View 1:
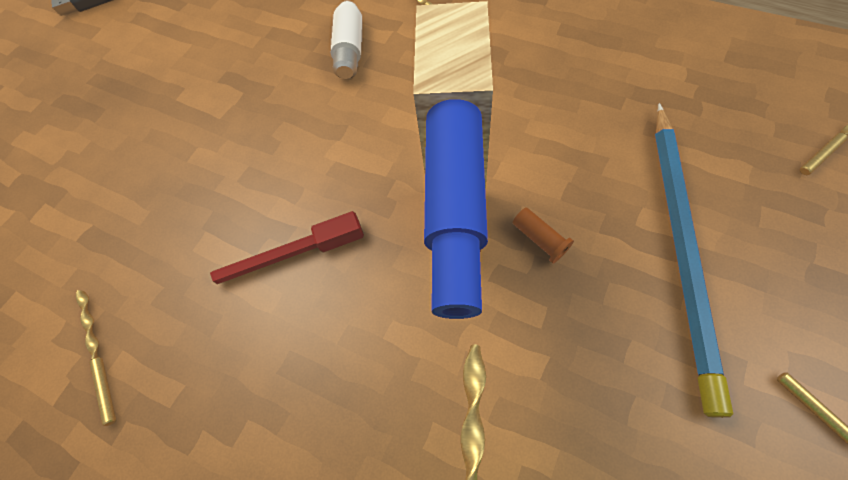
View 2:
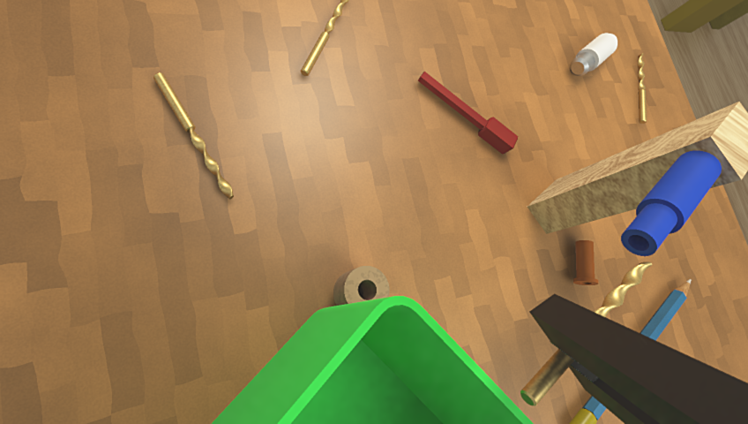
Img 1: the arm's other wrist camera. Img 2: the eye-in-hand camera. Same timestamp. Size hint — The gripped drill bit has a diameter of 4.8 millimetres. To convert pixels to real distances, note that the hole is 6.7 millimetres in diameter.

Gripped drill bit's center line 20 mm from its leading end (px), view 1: (472,452)
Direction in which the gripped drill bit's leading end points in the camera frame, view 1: [0.07, -0.90, 0.43]
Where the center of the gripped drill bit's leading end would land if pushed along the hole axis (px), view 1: (474,306)
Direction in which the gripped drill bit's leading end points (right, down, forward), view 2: [0.76, -0.47, 0.44]
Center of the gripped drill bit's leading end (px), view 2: (645,264)
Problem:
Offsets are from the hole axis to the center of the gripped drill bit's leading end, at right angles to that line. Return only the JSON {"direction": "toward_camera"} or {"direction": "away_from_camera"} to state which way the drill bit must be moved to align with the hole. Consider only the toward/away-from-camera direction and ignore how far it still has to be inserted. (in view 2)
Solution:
{"direction": "away_from_camera"}
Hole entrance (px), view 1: (456,312)
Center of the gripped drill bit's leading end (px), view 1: (475,347)
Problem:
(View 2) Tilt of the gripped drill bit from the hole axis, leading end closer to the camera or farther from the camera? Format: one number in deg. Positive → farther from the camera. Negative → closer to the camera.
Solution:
2
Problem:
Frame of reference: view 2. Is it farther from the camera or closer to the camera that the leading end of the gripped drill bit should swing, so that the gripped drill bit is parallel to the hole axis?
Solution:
Closer
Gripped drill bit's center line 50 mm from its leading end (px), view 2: (560,361)
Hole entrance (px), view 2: (638,242)
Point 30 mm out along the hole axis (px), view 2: (596,295)
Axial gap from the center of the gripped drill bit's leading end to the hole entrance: 8.8 mm
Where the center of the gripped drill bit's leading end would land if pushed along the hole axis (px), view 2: (656,249)
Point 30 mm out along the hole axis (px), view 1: (459,459)
